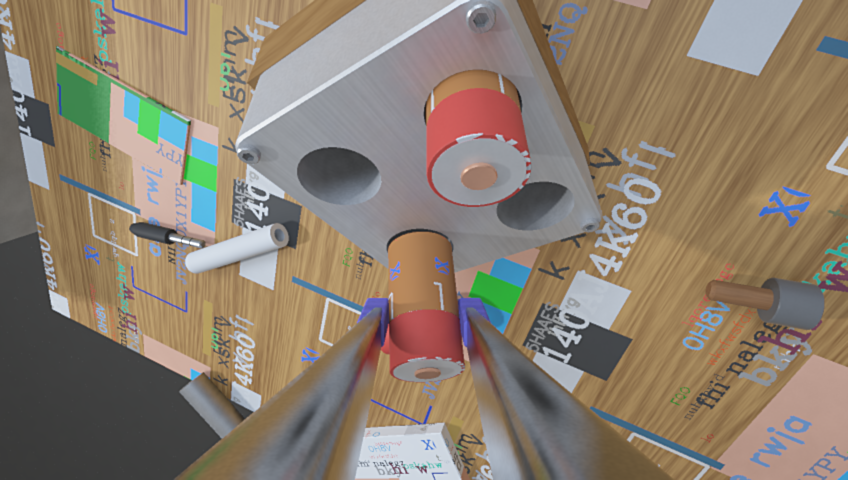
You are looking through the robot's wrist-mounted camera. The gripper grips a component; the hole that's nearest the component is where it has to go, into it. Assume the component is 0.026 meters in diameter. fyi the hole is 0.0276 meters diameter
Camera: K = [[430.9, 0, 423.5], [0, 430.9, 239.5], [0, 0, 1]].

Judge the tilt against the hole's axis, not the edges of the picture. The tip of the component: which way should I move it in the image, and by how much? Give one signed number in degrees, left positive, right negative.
-3°

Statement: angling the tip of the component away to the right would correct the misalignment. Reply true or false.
true

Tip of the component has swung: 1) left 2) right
1
